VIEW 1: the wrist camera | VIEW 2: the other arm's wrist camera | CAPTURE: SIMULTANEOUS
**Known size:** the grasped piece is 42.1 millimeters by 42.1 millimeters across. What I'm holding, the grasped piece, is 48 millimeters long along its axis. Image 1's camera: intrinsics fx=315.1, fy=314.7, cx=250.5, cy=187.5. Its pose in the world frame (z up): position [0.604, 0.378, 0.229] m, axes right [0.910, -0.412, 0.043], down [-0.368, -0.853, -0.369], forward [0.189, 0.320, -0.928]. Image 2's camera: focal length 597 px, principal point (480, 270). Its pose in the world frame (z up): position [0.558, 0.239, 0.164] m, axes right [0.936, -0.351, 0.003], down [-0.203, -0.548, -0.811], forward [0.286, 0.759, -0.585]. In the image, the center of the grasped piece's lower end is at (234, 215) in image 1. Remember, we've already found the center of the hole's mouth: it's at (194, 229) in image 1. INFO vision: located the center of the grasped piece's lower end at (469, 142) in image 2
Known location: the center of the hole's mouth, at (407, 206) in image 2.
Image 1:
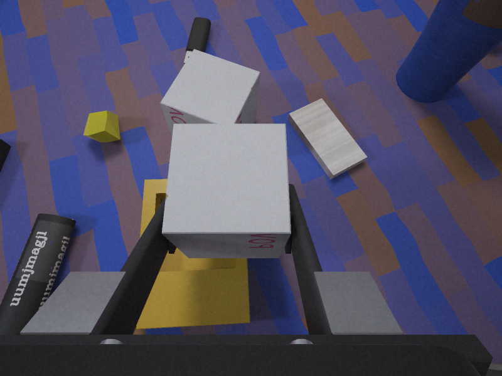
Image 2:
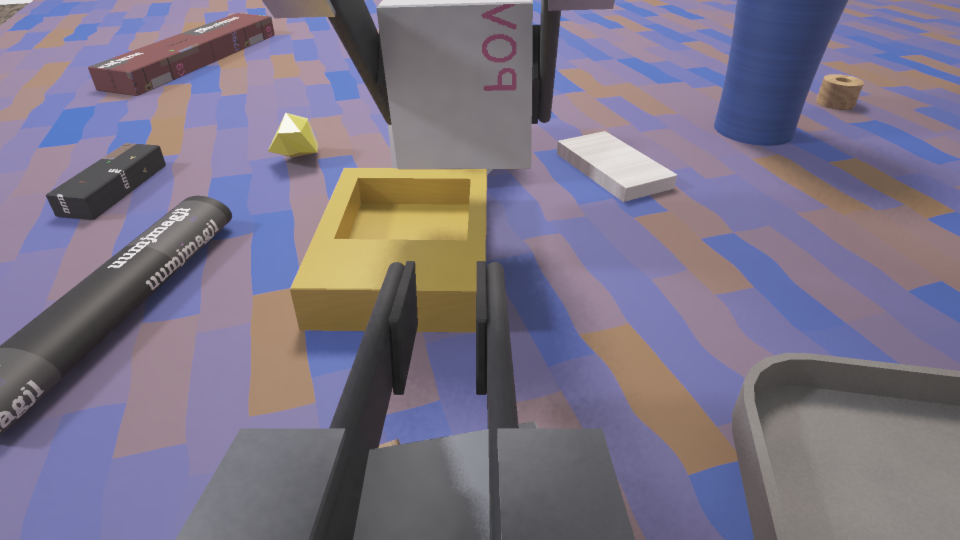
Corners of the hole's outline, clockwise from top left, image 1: (156, 193), (233, 190), (235, 268), (151, 272)
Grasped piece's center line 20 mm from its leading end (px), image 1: (232, 201)
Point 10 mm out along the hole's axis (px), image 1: (192, 224)
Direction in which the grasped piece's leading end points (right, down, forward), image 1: [0.00, 0.37, 0.93]
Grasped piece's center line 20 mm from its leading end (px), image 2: (466, 84)
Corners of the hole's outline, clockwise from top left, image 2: (357, 177), (470, 178), (467, 240), (333, 238)
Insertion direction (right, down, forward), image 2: [0.00, 0.81, 0.58]
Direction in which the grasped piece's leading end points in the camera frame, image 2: [0.04, 0.82, 0.58]
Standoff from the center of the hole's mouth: 25 mm
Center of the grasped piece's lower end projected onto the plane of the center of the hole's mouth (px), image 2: (469, 207)
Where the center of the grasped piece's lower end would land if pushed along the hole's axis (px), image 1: (234, 228)
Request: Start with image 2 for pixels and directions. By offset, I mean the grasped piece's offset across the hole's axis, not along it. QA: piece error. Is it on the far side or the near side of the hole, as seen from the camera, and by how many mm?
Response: Near side, 2 mm
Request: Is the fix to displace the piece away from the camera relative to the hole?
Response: Yes
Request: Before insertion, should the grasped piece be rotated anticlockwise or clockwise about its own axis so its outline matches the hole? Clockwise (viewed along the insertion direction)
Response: Anticlockwise
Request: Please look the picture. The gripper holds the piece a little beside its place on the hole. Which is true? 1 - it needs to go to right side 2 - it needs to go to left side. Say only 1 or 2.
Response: 2
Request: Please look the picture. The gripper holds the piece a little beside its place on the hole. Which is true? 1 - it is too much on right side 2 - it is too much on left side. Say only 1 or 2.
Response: 1
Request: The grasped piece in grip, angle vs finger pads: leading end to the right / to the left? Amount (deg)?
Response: 0 deg
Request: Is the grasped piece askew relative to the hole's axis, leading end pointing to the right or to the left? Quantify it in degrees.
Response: Right, 2 deg
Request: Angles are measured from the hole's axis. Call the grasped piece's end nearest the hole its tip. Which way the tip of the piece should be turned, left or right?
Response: It should be turned to the left.
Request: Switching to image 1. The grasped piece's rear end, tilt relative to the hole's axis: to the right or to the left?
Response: Left
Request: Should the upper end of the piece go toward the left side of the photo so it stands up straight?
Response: No
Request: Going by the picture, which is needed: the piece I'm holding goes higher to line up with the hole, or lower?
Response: lower
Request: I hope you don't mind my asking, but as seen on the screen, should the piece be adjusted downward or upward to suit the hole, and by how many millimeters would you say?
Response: Downward, 1 mm
